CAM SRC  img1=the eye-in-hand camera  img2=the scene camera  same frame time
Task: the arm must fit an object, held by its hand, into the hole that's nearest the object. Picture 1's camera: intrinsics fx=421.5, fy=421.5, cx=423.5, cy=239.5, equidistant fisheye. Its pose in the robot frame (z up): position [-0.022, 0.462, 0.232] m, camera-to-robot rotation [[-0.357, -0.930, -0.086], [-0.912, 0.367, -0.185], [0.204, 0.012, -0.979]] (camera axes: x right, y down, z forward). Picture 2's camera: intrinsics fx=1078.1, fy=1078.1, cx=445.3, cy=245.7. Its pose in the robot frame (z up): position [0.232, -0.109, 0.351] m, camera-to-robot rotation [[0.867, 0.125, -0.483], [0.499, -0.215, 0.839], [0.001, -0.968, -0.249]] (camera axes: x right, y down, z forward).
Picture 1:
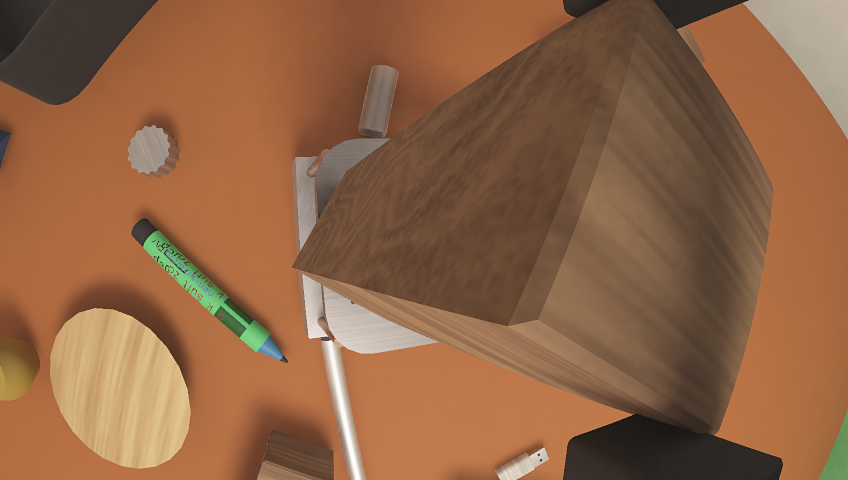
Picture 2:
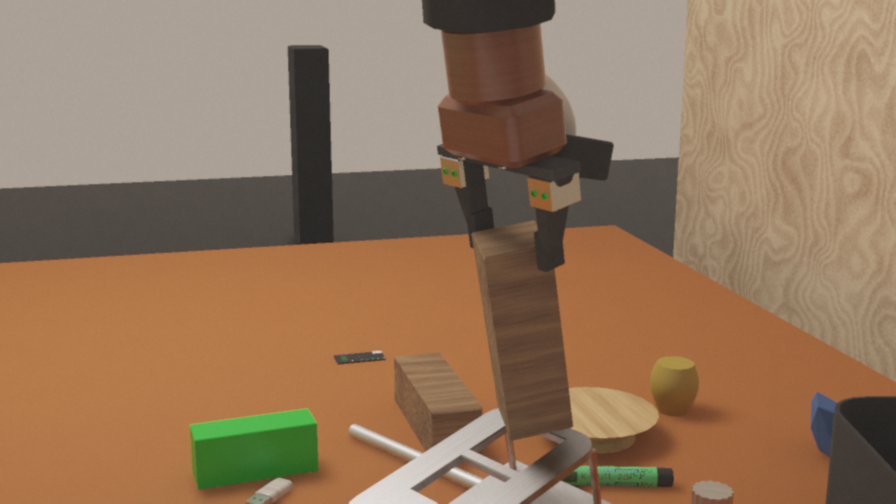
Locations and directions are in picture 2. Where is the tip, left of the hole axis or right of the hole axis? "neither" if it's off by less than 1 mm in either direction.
Right

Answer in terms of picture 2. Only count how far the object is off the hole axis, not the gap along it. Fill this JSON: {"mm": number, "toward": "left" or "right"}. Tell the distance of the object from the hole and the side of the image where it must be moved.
{"mm": 12.7, "toward": "left"}

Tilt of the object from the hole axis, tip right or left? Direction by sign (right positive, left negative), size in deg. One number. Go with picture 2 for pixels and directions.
0

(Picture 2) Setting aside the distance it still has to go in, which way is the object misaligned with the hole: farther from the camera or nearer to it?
Farther

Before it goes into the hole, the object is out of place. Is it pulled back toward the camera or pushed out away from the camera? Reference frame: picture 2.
Pushed out

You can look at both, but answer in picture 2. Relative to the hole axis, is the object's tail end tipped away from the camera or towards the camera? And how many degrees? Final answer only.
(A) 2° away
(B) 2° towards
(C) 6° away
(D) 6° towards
B

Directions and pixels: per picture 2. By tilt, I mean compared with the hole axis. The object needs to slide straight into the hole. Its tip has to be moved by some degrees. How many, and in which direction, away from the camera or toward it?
2 degrees, toward the camera.

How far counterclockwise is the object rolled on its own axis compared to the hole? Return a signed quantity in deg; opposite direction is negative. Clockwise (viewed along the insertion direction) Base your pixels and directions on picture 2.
-34

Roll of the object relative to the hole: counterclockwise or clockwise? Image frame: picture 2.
Clockwise

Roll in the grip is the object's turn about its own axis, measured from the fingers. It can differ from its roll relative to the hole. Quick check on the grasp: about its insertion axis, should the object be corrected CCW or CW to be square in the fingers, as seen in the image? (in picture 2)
CCW

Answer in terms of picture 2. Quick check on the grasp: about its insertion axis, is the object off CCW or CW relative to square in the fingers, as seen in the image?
CW
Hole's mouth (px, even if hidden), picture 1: [400, 243]
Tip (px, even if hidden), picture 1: [364, 246]
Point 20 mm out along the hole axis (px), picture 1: [419, 243]
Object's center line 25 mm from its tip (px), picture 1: [388, 244]
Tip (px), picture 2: [534, 418]
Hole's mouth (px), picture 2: [517, 444]
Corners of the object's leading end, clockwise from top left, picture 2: [500, 409], [556, 396], [571, 427], [512, 440]
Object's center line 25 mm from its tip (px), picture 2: [530, 383]
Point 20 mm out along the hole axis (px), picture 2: [513, 416]
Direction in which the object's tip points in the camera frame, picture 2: [0.15, 0.90, 0.41]
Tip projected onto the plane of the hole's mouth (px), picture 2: [536, 431]
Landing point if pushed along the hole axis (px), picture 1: [358, 245]

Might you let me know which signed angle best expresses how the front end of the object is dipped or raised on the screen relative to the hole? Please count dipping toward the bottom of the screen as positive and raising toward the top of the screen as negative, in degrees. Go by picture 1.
+2°

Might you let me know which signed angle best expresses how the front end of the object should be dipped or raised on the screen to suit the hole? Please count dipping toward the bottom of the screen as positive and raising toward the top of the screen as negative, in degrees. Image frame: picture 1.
-2°
